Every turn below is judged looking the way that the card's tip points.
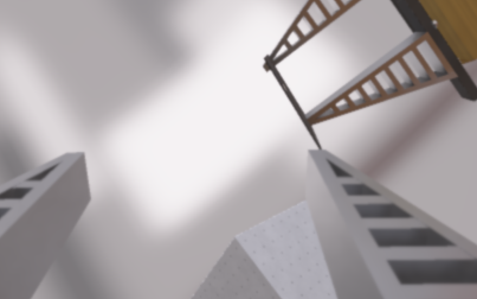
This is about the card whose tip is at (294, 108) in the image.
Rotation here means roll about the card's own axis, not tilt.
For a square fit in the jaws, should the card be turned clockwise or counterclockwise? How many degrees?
clockwise, 5°
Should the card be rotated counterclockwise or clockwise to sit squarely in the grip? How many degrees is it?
clockwise, 5°
